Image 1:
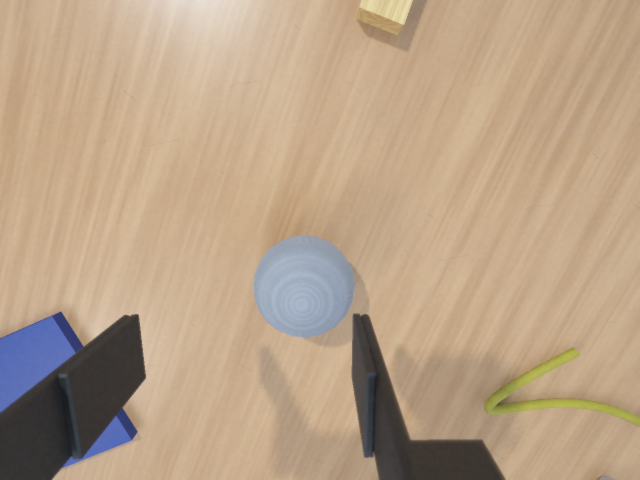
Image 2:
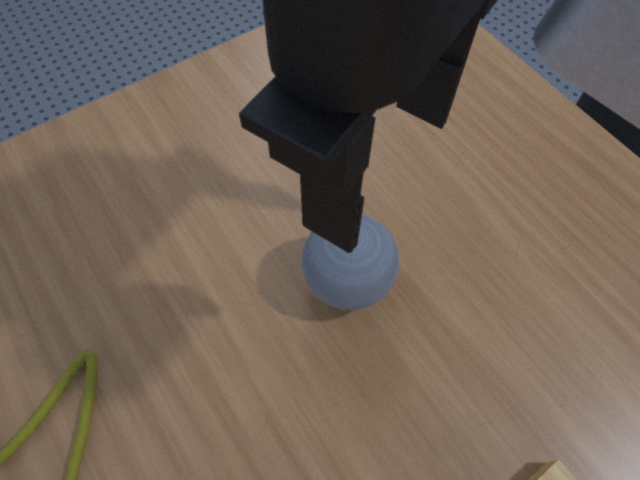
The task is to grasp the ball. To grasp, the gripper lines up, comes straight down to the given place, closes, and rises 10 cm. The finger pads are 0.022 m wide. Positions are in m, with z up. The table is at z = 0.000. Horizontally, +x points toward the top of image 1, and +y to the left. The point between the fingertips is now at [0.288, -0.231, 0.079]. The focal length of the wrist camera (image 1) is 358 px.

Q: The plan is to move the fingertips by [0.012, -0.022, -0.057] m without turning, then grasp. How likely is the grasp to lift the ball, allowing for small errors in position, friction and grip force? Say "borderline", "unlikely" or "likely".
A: likely

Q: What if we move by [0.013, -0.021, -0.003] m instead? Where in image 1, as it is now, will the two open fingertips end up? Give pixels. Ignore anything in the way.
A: [211, 305] and [419, 305]

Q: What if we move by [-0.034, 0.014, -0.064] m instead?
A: [183, 344] and [312, 343]

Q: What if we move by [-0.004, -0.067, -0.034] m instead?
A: [346, 314] and [506, 313]

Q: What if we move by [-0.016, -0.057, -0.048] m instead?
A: [321, 325] and [465, 324]
